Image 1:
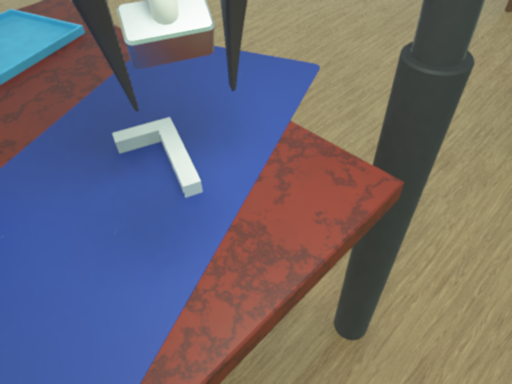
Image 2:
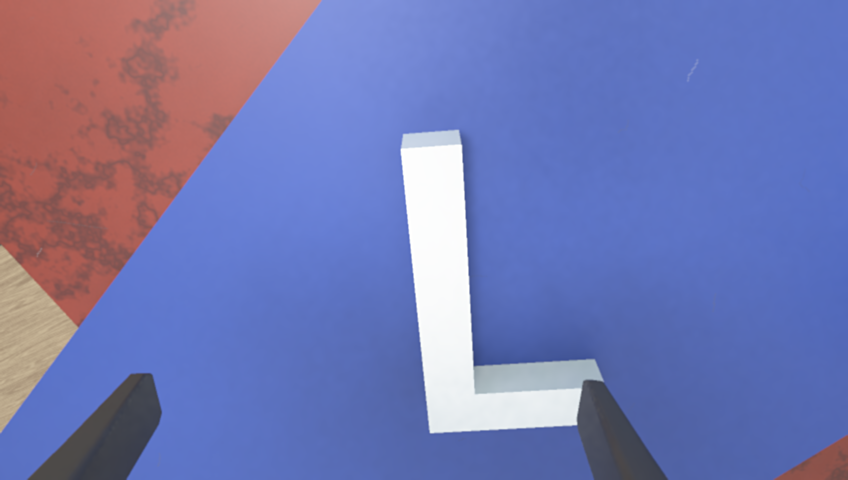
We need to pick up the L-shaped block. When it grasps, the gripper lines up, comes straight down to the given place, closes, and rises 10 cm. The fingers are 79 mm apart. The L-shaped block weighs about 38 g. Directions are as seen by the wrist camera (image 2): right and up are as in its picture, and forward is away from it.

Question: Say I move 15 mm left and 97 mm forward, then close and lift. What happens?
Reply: A finger hits the L-shaped block on the way in.
